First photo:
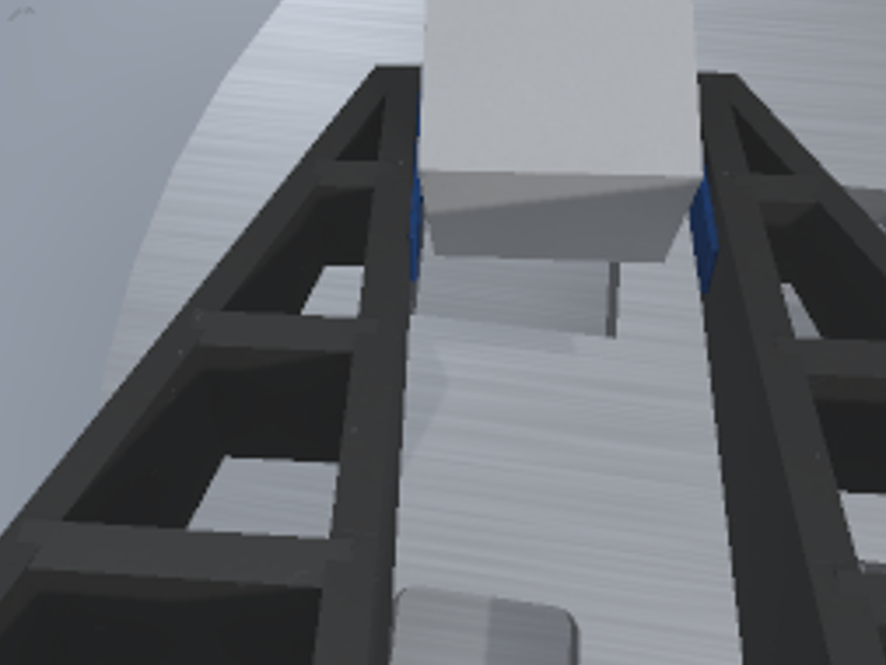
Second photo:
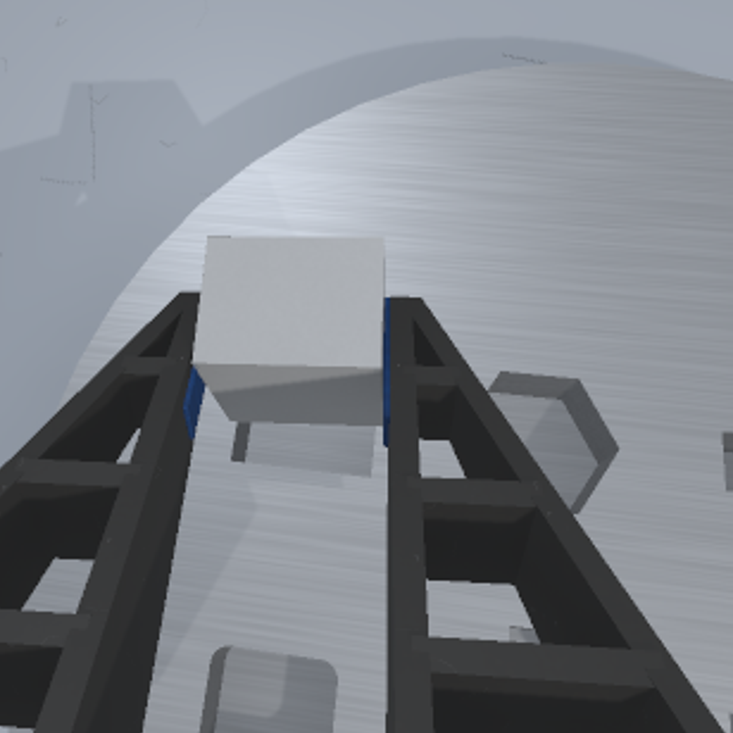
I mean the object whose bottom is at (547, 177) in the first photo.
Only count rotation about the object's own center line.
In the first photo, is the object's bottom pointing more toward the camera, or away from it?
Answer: Away

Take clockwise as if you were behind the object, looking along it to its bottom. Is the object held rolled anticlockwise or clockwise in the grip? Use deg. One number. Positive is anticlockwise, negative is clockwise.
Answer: 0
